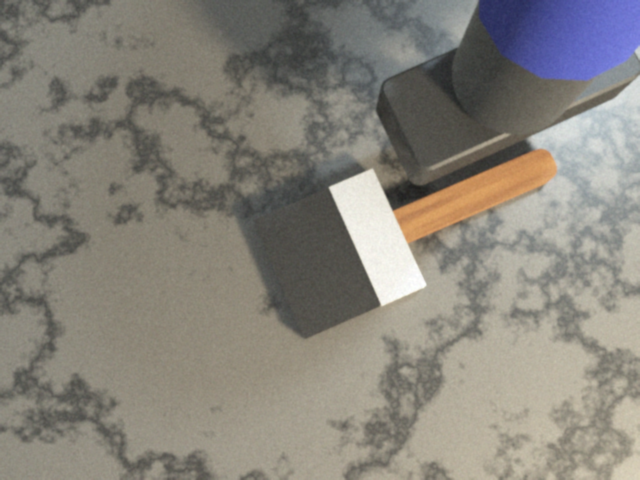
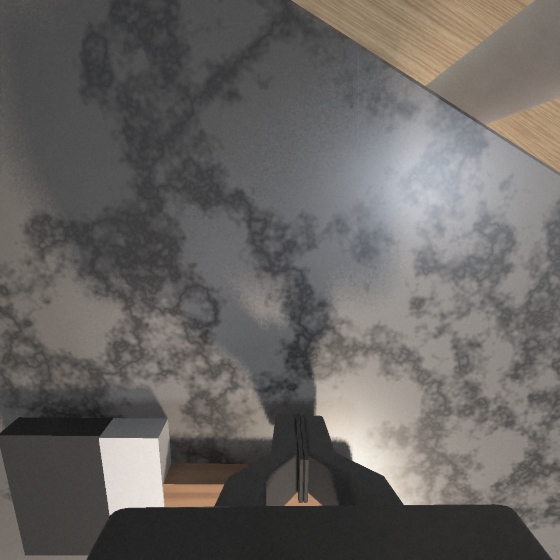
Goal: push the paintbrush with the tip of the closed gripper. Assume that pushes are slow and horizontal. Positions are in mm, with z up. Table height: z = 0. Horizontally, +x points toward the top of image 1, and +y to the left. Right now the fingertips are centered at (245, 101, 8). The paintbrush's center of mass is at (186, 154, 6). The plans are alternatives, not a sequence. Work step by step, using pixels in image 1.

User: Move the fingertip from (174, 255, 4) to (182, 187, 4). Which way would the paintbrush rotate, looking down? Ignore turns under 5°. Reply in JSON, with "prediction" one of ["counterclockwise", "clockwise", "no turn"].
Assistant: Center of mass: (381, 235)
Path: (196, 257) to (322, 243)
Looking along the push, its line passes 1 mm right of the center of mass.
That leaves almost no lever to turn it.
Answer: {"prediction": "no turn"}

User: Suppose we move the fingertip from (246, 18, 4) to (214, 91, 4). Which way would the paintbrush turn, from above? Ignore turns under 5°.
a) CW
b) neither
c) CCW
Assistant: Center of mass: (381, 235)
Path: (623, 131) to (495, 186)
The line of the push goes through the center of mass.
That leaves almost no lever to turn it.
Answer: b

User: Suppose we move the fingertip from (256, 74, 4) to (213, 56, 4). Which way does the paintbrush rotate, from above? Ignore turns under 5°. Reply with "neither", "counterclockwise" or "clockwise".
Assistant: Center of mass: (381, 235)
Path: (521, 114) to (558, 189)
Looking along the push, its line passes 101 mm left of the center of mass.
Pushing on the left turns it clockwise.
Answer: clockwise

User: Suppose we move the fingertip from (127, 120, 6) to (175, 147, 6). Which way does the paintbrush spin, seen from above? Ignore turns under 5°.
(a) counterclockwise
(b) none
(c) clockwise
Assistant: Center of mass: (381, 235)
Path: (447, 344) to (395, 255)
Looking along the push, its line passes 1 mm right of the center of mass.
That leaves almost no lever to turn it.
Answer: b

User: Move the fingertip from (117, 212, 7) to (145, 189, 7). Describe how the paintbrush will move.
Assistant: Center of mass: (381, 235)
Path: (275, 362) to (318, 311)
The line of the push goes through the center of mass.
That leaves almost no lever to turn it.
Answer: It slides along with almost no turn.

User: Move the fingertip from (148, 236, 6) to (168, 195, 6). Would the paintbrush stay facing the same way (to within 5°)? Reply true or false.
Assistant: Center of mass: (381, 235)
Path: (231, 304) to (306, 269)
Looking along the push, its line passes 1 mm left of the center of mass.
That leaves almost no lever to turn it.
Answer: true
